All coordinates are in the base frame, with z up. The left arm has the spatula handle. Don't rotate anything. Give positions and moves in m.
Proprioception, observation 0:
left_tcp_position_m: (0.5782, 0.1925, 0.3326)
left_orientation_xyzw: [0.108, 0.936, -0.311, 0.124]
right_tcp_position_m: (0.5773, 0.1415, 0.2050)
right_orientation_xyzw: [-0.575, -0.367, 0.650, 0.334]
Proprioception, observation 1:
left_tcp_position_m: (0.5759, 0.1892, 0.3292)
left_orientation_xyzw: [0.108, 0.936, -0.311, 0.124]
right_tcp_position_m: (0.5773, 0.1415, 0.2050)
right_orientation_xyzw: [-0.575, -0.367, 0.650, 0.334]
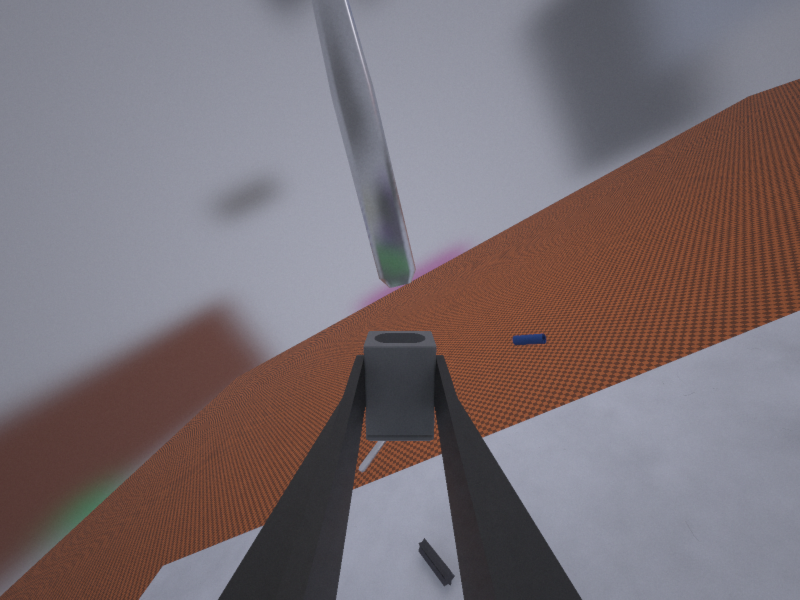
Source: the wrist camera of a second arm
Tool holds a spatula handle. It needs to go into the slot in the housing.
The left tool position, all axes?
(0.5759, 0.1892, 0.3292)

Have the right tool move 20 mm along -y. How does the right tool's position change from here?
(0.0000, -0.0200, 0.0000)
